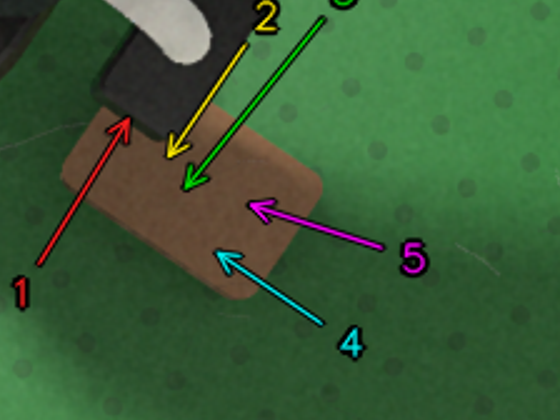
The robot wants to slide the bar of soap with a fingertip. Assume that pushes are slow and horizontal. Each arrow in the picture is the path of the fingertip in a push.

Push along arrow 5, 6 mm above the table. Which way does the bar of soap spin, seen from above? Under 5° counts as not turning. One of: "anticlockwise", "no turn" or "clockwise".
no turn
